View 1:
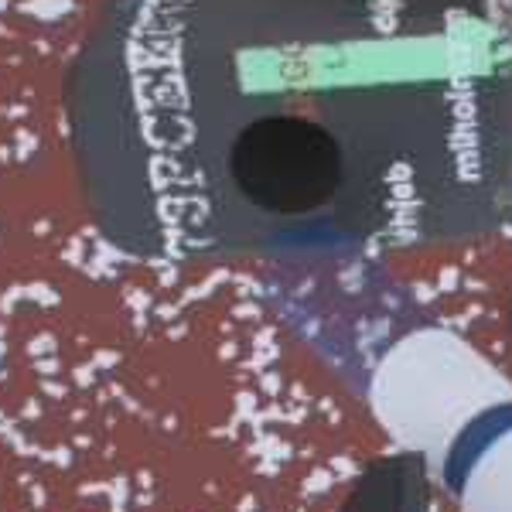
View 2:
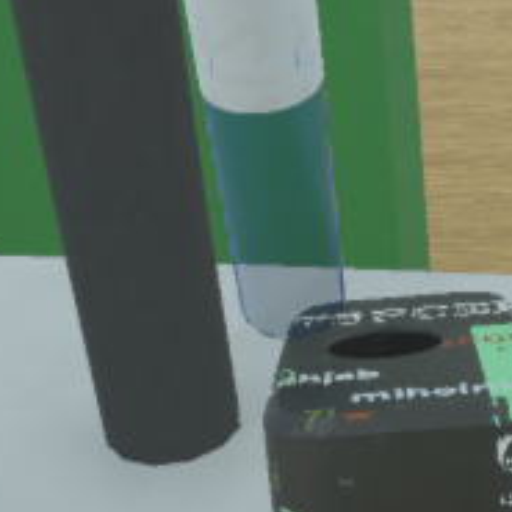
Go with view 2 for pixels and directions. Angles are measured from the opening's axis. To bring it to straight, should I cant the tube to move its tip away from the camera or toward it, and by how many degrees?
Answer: Tip toward the camera, 29°
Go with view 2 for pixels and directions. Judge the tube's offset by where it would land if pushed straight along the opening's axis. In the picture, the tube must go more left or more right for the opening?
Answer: More right
